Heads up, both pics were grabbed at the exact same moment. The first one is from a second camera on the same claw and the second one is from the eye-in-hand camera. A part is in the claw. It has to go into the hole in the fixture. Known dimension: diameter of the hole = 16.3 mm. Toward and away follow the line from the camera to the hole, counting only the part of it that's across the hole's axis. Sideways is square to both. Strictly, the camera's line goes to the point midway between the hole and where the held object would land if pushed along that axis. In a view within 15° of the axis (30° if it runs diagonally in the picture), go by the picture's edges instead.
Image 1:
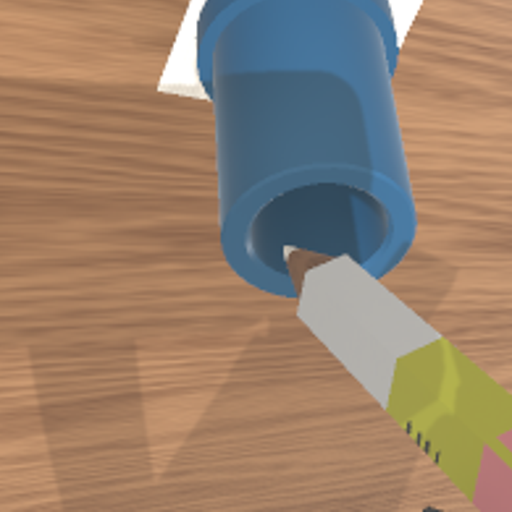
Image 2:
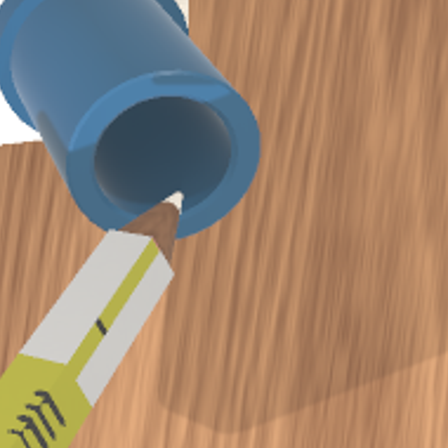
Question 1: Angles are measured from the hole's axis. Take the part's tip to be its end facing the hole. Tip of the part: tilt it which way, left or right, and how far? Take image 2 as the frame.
27° to the left
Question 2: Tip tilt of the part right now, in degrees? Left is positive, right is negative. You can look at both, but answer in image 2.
-27°
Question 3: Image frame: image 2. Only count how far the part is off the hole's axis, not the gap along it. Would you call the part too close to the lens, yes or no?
No
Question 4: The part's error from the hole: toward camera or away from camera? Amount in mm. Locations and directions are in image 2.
Away from camera, 3.9 mm.
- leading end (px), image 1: (286, 249)
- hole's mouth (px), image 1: (319, 235)
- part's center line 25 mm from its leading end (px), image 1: (358, 317)
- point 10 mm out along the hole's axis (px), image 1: (328, 303)
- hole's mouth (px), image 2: (164, 160)
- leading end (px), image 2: (178, 195)
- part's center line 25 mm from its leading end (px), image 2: (111, 295)
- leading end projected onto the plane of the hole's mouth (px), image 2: (173, 187)
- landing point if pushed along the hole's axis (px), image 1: (285, 236)
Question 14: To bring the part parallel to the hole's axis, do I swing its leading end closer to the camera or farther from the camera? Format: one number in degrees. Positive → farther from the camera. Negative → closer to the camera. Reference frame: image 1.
-30
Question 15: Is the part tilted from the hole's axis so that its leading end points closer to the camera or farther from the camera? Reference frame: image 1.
farther
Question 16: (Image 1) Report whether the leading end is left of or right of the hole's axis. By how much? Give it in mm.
4.0 mm left
